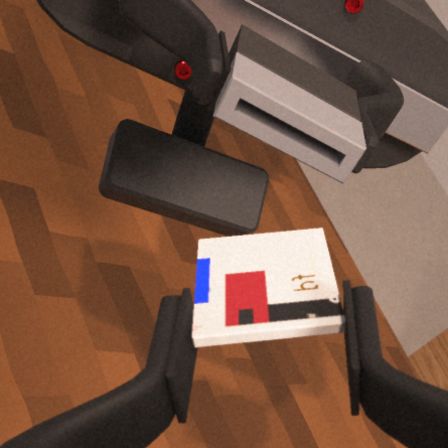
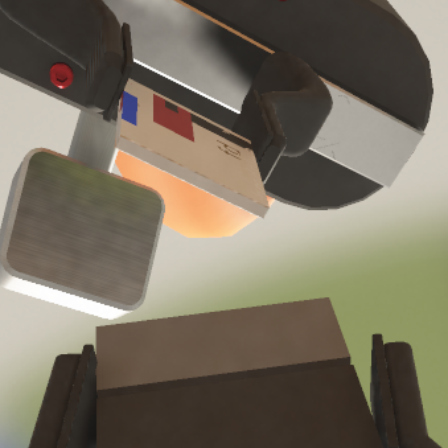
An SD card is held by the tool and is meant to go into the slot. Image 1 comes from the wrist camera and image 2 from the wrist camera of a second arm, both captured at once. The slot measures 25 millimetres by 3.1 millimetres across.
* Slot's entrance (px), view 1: [291, 133]
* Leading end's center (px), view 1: [261, 238]
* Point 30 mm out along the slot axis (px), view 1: [290, 207]
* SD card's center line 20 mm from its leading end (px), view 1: [266, 293]
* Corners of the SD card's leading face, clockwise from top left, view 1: [198, 238], [322, 227], [322, 237], [200, 248]
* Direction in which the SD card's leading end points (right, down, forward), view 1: [-0.10, -0.62, 0.78]
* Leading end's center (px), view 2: [194, 179]
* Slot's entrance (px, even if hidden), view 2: [216, 338]
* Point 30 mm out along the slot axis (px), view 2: [197, 230]
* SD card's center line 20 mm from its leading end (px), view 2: [189, 136]
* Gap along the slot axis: 22 mm
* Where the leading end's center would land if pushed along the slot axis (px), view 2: [209, 257]
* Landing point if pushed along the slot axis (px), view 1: [265, 182]
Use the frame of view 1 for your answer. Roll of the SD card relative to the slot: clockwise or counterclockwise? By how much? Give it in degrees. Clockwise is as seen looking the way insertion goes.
32° counterclockwise
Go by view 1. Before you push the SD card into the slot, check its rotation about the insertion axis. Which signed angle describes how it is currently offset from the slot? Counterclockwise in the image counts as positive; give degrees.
+32°
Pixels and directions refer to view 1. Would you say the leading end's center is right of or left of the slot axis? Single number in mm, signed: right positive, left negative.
-5
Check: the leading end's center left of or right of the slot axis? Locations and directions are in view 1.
Left
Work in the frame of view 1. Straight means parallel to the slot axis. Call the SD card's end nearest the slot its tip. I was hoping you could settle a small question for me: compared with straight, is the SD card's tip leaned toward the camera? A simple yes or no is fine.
No
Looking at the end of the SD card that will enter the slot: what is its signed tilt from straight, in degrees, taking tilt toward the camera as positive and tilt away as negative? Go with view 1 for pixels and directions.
-5°
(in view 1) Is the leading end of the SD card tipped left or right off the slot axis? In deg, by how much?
4° left
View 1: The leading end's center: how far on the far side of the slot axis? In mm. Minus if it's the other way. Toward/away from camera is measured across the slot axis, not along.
11
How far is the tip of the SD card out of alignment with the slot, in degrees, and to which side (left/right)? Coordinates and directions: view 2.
2 degrees, left
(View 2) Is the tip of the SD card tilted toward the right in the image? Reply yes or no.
no
